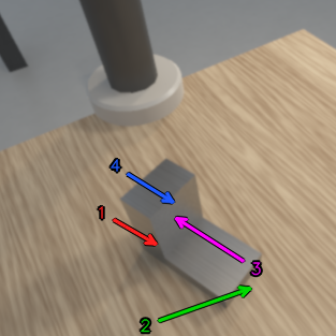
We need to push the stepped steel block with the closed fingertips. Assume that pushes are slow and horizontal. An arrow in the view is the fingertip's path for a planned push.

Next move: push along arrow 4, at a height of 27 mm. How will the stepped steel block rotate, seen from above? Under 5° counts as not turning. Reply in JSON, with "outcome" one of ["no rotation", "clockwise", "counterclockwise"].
{"outcome": "clockwise"}
